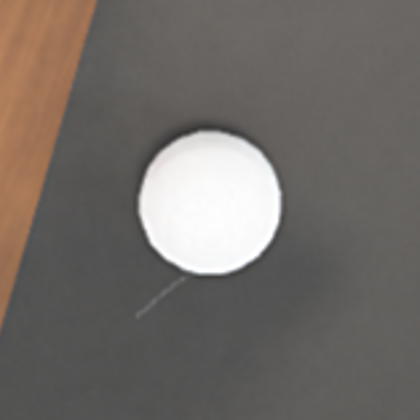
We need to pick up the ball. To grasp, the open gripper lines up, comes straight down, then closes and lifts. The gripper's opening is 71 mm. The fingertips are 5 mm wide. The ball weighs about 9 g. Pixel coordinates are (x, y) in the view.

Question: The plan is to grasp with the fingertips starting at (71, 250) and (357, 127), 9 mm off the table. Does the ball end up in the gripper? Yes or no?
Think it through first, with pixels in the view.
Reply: Way in: clear.
The fingers overlap it by 22 mm from their tips.
Width at the pads: 30 mm
Once gripped, the pads press on it head-on.
Weight: about 9 g
Center of mass: (210, 203), 1 mm horizontally from the middle of where it's gripped
The pads can hold that.
Answer: Yes
